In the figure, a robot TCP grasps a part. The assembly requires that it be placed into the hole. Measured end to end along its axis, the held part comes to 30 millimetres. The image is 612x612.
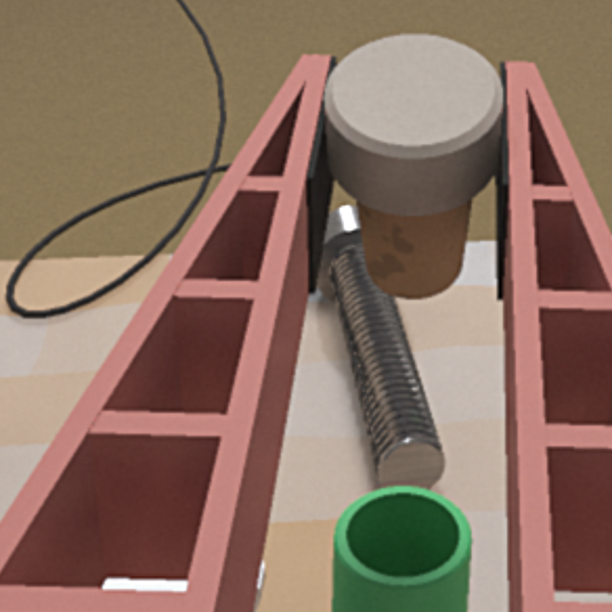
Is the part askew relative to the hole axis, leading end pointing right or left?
right
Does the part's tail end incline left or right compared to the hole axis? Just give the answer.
left
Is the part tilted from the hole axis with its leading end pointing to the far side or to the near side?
far side
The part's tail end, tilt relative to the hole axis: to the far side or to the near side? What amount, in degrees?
19 degrees to the near side
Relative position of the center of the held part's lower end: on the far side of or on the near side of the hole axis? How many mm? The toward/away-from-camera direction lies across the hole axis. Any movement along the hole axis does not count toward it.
5.1 mm to the far side
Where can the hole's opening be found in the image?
[403, 533]
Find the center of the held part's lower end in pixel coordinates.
[414, 259]
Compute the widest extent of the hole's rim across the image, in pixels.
114
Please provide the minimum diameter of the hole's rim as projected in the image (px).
84
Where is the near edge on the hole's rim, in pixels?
[401, 577]
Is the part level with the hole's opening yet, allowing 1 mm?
no
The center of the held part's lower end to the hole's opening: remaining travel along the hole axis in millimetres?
38.6 mm
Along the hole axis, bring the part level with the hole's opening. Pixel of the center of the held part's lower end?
[403, 506]
